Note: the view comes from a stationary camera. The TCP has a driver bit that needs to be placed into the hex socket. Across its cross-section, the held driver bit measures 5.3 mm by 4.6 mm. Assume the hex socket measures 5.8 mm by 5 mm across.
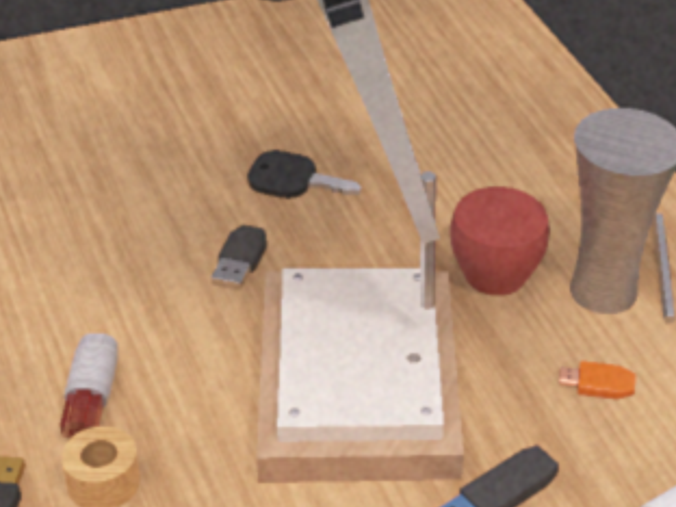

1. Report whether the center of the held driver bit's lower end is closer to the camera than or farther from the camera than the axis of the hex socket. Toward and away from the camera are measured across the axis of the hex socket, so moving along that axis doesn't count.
farther

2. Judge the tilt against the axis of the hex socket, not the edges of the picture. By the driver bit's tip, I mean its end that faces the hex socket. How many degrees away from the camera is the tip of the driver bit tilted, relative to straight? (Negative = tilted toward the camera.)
4°

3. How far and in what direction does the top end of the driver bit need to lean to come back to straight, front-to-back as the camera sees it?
4° away from the camera

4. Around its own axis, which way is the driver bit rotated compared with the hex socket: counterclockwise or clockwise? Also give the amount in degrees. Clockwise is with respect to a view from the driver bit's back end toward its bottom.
Hard to tell from this view: probably between 32° clockwise and 15° counterclockwise. A closer look or another angle would help.

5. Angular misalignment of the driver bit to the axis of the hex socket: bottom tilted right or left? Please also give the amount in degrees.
2° right

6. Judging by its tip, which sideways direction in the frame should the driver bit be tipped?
Left

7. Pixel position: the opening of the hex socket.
(414, 357)

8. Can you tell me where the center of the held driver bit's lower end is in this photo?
(427, 305)

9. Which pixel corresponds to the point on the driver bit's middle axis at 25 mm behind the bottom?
(427, 255)

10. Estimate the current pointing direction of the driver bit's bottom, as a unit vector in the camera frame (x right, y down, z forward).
[-0.04, 0.69, 0.72]

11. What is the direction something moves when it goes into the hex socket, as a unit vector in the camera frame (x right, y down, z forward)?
[-0.08, 0.74, 0.66]

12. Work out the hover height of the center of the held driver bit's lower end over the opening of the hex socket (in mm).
17.1

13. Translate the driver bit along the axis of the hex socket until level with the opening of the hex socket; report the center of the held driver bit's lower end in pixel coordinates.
(425, 339)

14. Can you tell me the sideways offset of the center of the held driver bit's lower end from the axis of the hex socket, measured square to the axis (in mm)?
10.0
